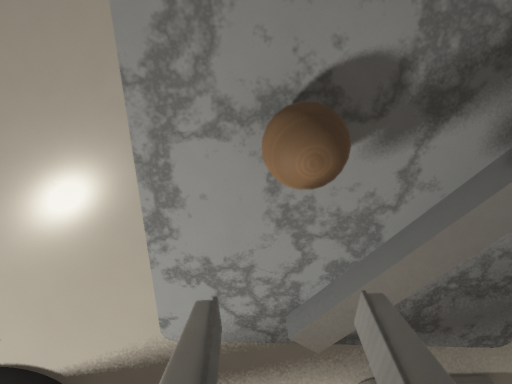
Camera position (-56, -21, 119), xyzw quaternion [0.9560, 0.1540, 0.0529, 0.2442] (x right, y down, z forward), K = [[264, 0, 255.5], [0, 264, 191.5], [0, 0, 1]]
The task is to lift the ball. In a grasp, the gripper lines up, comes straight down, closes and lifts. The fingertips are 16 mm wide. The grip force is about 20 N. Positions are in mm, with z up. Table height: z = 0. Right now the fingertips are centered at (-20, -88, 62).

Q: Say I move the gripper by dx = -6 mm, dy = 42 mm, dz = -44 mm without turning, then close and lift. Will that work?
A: Yes

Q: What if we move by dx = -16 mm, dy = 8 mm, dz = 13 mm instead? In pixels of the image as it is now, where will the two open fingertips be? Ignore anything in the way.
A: (163, 327) and (336, 320)

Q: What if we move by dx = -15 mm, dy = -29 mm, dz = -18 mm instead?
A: (170, 312) and (276, 307)

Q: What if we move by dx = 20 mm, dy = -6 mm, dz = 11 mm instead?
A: (273, 368) and (415, 362)

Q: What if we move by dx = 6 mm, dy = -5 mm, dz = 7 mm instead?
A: (231, 346) and (372, 339)

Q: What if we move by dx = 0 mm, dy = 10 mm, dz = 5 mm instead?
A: (227, 304) and (379, 298)

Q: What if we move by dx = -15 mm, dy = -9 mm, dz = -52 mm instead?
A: (196, 227) and (285, 224)

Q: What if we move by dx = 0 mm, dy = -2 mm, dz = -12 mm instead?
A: (221, 288) and (342, 283)
